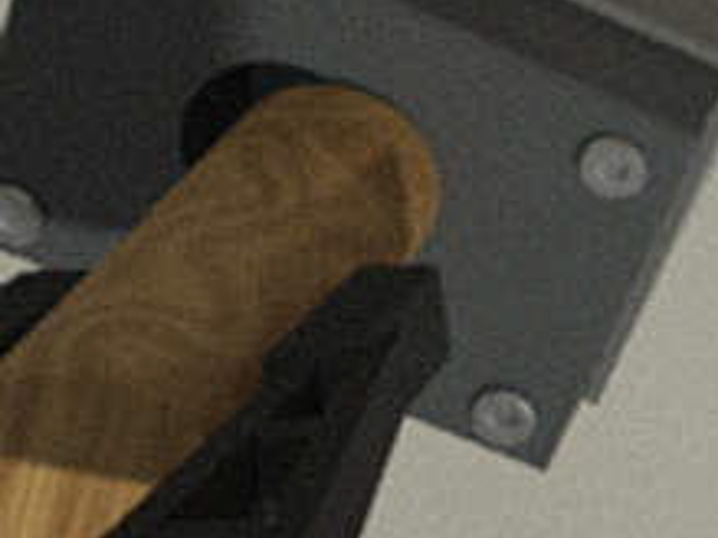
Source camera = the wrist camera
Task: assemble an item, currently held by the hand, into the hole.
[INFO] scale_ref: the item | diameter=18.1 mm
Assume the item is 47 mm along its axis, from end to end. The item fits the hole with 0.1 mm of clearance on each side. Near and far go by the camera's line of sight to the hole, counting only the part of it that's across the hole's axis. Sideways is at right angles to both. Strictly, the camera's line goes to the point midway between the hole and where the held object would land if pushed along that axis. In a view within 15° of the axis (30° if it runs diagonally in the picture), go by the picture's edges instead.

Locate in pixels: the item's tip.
[333, 180]

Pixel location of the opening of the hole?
[284, 158]

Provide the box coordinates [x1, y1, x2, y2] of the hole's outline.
[180, 61, 387, 250]

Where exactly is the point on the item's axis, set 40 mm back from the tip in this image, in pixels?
[130, 437]

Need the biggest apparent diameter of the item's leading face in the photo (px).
217 px

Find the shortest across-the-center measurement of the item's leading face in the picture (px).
180 px

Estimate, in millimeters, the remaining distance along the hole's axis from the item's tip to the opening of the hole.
1.8 mm

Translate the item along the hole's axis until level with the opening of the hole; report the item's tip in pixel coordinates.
[342, 172]

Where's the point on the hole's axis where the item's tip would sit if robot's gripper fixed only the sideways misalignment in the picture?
[275, 166]

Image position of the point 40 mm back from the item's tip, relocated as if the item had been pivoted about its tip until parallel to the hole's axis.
[81, 437]

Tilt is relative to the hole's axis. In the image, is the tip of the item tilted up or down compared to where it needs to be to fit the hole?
up

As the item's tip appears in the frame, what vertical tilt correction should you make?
Tip tilted down

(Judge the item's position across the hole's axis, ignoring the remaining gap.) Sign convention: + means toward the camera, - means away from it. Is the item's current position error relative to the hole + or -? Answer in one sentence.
The error is +.

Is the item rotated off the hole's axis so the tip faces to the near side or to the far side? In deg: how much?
far side, 3 degrees

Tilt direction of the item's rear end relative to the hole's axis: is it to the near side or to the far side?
near side
